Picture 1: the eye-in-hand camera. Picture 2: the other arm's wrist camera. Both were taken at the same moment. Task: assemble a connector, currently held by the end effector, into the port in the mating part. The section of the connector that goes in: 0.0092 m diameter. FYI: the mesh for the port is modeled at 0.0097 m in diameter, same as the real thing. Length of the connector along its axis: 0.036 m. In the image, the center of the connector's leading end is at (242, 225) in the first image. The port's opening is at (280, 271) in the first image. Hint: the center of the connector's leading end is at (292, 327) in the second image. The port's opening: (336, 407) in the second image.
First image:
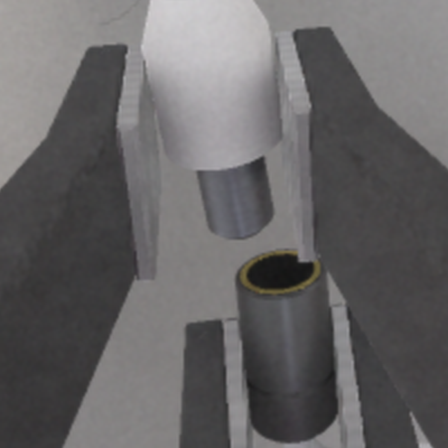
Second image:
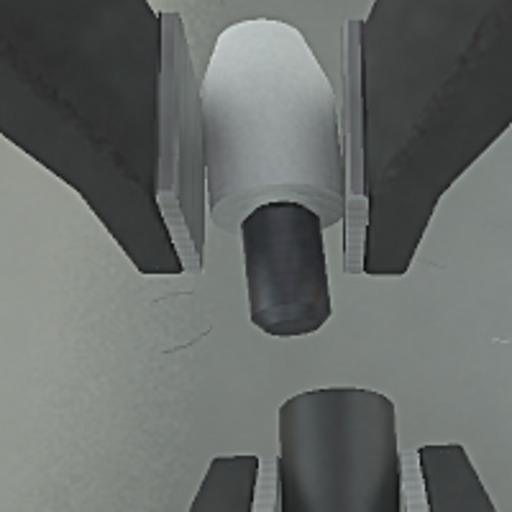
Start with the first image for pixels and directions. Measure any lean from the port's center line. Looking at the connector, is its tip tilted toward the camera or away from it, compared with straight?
away
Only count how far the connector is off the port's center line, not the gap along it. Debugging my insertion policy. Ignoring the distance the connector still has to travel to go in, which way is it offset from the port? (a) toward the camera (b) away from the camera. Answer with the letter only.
a
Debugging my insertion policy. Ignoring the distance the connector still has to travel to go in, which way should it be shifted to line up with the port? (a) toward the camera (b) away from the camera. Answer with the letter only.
b
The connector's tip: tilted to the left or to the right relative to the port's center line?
Right
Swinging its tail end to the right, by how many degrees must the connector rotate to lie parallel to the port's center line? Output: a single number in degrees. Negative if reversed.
4
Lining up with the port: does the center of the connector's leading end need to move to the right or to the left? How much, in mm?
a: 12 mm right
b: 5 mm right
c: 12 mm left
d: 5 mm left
b
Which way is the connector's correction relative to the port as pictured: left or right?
Right
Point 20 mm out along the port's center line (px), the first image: (267, 139)
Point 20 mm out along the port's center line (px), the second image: (329, 251)
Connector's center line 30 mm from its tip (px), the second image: (265, 86)
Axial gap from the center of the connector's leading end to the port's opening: 9 mm
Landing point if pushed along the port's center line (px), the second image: (295, 402)
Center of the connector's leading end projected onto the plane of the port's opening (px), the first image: (249, 284)
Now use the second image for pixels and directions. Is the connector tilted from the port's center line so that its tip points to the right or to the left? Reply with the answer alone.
Right
